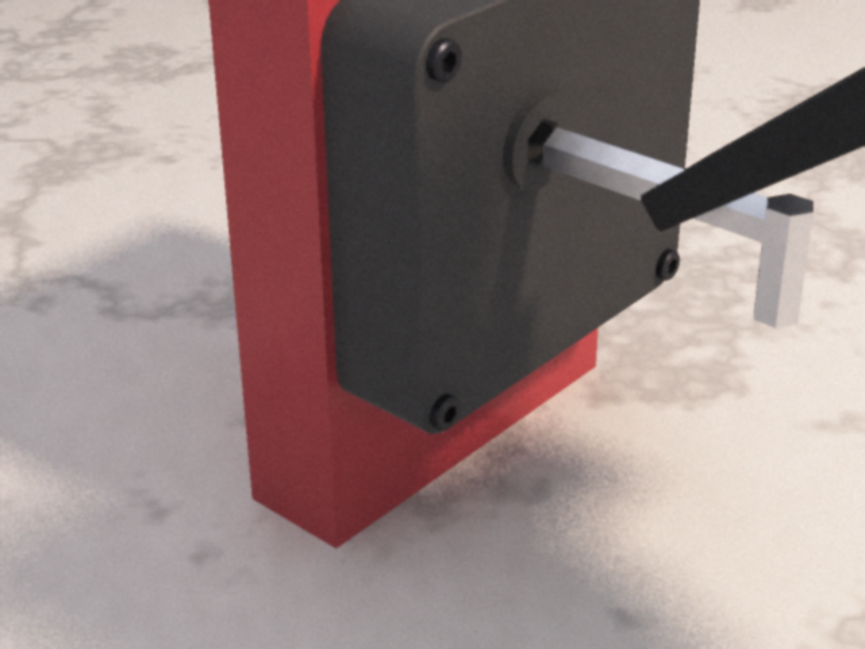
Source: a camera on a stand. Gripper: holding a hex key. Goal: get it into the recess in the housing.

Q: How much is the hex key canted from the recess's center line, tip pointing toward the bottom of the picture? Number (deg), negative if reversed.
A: 0

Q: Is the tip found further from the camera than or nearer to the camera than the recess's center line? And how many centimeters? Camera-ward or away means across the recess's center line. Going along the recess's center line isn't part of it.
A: 0.01 cm nearer
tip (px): (553, 148)
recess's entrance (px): (542, 144)
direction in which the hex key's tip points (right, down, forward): [-0.75, -0.34, 0.57]
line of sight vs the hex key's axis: 57 degrees
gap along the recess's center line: 0.24 cm
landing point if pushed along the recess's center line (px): (542, 144)
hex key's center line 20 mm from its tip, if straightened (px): (650, 181)
